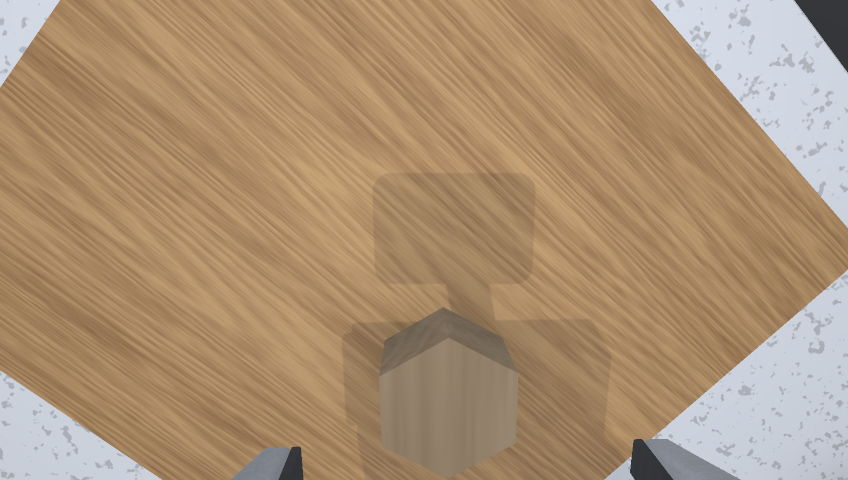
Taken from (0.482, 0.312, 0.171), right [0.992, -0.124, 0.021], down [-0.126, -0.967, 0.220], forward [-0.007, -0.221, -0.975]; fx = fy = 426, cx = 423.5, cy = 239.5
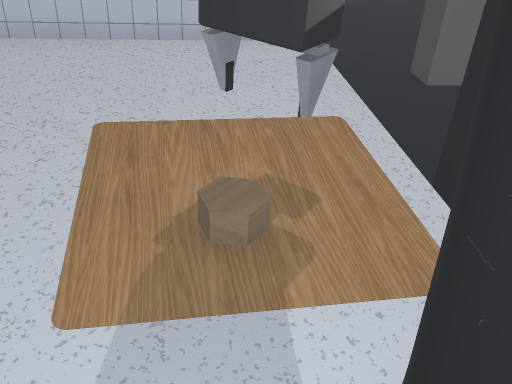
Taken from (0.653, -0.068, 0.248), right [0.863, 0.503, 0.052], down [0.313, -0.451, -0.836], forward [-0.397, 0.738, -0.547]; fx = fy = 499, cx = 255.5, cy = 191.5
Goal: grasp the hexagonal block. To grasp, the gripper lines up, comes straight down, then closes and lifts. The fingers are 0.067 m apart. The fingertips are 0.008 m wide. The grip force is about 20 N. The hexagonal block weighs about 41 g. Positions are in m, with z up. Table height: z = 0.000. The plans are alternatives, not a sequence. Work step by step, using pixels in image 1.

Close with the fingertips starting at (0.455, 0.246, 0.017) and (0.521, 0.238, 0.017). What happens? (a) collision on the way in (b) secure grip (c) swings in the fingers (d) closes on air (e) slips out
Open fingertips: (366, 326) and (538, 324)
Their height above the table: 0.017 m
Way in: clear.
The fingers overlap it by 0.012 m from their tips.
They meet a corner or a slope.
That's too steep for friction to hold.
Answer: e

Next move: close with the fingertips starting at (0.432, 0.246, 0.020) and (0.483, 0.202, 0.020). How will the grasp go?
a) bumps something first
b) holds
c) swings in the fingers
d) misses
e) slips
Open fingertips: (308, 336) and (452, 420)
Their height above the table: 0.020 m
Way in: a finger hits the hexagonal block at (460, 429).
Answer: a

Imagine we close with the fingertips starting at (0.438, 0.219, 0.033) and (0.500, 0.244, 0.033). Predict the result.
Open fingertips: (327, 419) and (488, 333)
Their height above the table: 0.033 m
Way in: clear.
Between the pads: nothing. They close 0.003 m short of it.
Answer: The fingers miss it, and close on air.

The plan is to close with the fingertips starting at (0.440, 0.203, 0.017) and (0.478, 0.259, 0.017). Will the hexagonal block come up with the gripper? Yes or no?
Open fingertips: (347, 426) and (421, 288)
Their height above the table: 0.017 m
Way in: clear.
The fingers overlap it by 0.013 m from their tips.
They only catch its edge, so the first finger pushes it aside.
Answer: No

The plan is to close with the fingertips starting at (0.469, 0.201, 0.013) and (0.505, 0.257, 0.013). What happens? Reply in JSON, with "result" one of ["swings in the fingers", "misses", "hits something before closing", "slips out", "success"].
Open fingertips: (417, 417) and (490, 279)
Their height above the table: 0.013 m
Way in: a finger hits the hexagonal block at (426, 448).
Answer: {"result": "hits something before closing"}

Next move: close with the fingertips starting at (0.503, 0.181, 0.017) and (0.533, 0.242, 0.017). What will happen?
Open fingertips: (504, 454) and (567, 312)
Their height above the table: 0.017 m
Way in: clear.
The fingers overlap it by 0.012 m from their tips.
They only catch its edge, so the first finger pushes it aside.
Answer: A finger catches its edge, and pushes it aside.

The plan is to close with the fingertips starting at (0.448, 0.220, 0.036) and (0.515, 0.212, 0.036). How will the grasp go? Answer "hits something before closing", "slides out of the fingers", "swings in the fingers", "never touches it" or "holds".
Open fingertips: (354, 417) and (540, 413)
Their height above the table: 0.036 m
Way in: clear.
Between the pads: nothing. They close 0.006 m short of it.
Answer: never touches it
